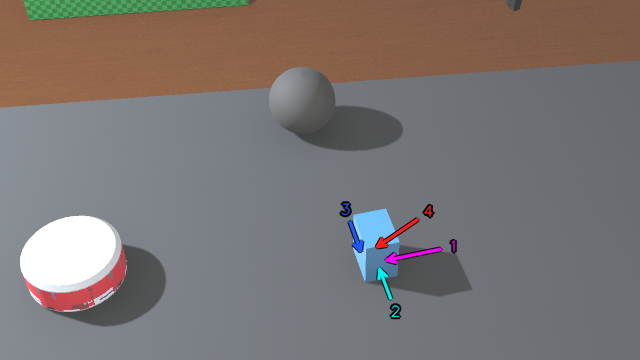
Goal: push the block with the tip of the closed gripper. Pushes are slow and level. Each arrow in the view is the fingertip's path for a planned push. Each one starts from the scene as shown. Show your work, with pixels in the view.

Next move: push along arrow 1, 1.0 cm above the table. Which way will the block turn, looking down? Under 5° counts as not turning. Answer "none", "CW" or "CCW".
Center of mass: (375, 245)
Path: (440, 249) to (387, 260)
Looking along the push, its line passes 0.9 cm left of the center of mass.
Pushing on the left turns it clockwise.
Answer: CW

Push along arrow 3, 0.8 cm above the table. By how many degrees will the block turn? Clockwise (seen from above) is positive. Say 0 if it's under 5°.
Center of mass: (375, 245)
Path: (350, 222) to (360, 250)
Looking along the push, its line passes 1.1 cm right of the center of mass.
Pushing on the right turns it counterclockwise.
Answer: -21
